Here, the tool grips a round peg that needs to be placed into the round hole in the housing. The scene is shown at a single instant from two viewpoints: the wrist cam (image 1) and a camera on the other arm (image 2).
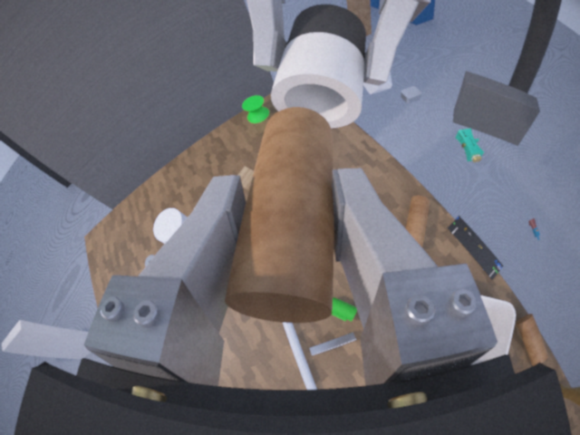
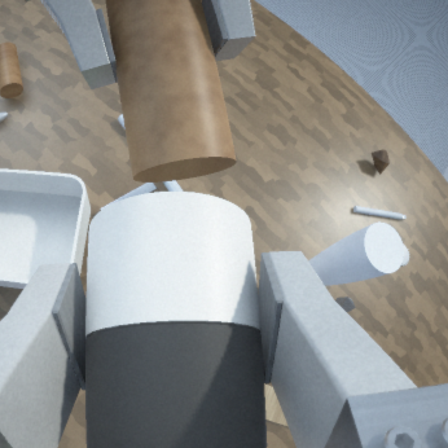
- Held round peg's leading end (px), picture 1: (298, 135)
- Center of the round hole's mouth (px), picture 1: (315, 104)
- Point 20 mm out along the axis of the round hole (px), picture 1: (307, 146)
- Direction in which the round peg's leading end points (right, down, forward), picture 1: [0.09, -0.81, 0.58]
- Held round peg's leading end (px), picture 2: (184, 170)
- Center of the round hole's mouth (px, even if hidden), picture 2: (170, 232)
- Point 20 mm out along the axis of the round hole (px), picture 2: (168, 161)
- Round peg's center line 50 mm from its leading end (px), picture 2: (153, 4)
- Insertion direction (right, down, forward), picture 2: [0.03, 0.97, -0.23]
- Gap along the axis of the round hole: 16.3 mm
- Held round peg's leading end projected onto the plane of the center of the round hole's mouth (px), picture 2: (187, 230)
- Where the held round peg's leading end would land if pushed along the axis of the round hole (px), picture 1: (305, 101)
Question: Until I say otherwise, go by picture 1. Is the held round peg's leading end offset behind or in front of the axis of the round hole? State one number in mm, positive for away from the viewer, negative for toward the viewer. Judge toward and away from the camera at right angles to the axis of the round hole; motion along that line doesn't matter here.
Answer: -0.5
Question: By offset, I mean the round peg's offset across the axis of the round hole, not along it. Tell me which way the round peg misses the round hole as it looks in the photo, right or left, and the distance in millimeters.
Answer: Left, 4.2 millimeters
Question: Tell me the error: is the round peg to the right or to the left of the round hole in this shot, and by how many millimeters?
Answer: To the left, 4.2 millimeters
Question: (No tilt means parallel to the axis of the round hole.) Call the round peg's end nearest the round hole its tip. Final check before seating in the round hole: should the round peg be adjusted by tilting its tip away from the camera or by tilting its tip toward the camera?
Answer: It should be adjusted by tilting its tip 24° toward the camera.
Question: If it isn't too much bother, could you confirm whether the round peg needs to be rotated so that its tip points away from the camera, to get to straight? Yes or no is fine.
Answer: No
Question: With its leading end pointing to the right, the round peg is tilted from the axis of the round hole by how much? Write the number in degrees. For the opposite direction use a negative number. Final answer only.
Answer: -4
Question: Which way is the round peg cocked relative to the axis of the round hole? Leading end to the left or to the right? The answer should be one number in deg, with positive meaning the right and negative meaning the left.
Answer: -4
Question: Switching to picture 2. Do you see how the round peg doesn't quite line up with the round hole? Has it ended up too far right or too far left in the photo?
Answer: It's ended up too far right.
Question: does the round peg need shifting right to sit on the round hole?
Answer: no
